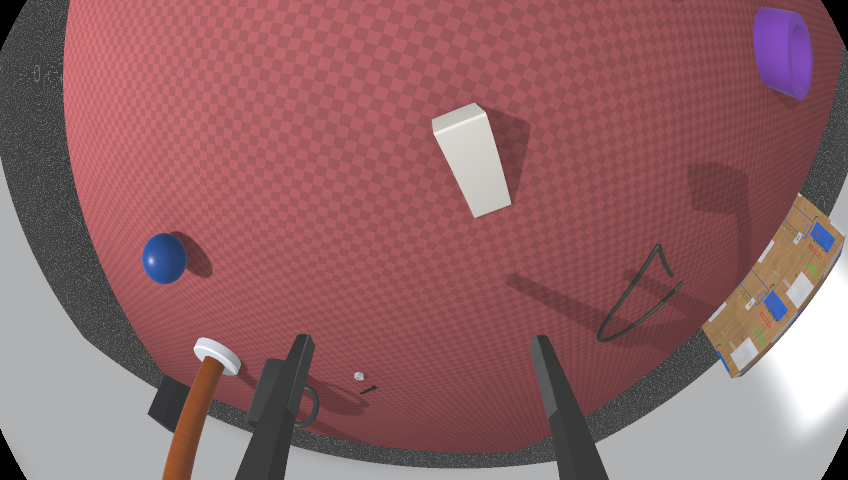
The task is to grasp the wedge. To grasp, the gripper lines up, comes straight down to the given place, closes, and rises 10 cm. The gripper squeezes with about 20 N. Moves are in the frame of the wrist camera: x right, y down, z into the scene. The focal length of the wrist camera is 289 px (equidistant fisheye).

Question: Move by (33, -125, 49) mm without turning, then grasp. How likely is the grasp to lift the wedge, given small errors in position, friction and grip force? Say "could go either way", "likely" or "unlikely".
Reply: likely

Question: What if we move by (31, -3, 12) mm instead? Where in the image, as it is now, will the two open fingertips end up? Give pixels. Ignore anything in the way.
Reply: (378, 331) and (575, 324)

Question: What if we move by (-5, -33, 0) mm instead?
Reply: (298, 271) and (525, 273)
